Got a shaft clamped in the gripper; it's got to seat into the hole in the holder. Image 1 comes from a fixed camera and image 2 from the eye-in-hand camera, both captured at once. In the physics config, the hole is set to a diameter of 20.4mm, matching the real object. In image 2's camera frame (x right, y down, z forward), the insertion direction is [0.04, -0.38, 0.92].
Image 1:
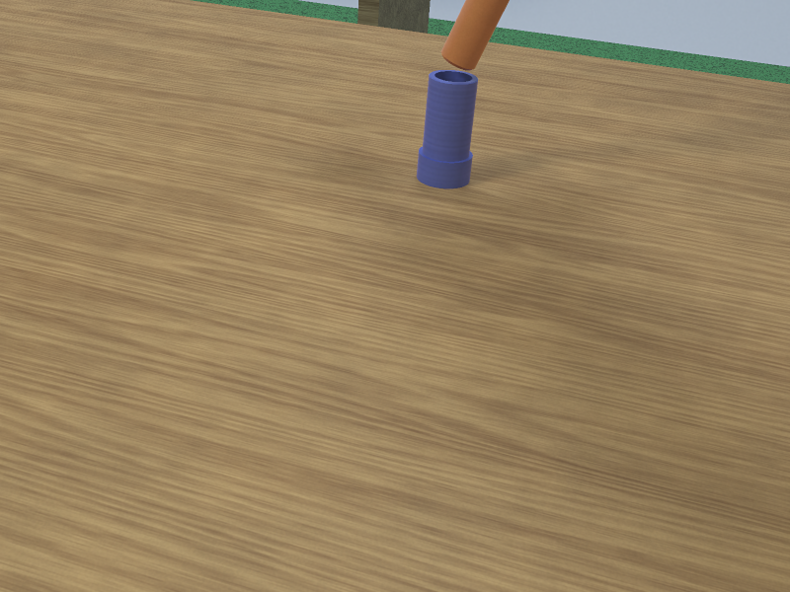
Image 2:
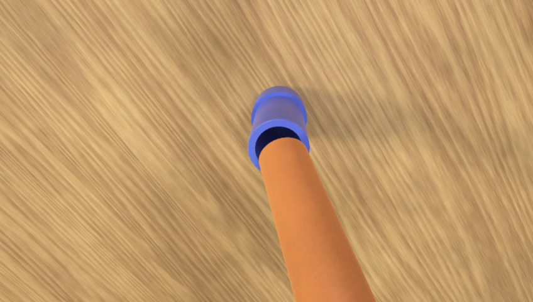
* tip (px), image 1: (456, 62)
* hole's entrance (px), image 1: (453, 76)
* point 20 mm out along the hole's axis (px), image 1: (457, 38)
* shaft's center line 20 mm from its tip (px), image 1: (473, 27)
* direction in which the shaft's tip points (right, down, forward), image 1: [-0.40, 0.75, 0.52]
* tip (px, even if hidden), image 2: (282, 155)
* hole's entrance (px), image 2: (278, 149)
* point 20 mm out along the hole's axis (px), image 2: (278, 169)
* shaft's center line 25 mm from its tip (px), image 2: (298, 199)
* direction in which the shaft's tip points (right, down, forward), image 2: [-0.18, -0.61, 0.77]
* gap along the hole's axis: 7 mm
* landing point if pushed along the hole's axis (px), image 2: (282, 148)
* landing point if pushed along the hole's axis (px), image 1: (455, 76)
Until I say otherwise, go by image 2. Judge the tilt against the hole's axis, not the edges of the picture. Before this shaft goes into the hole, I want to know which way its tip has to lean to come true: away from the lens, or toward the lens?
Away from the lens
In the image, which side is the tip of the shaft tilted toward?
Left
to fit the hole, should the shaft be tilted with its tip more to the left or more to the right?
right
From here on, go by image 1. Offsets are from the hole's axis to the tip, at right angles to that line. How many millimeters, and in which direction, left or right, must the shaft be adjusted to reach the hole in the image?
1 mm, left
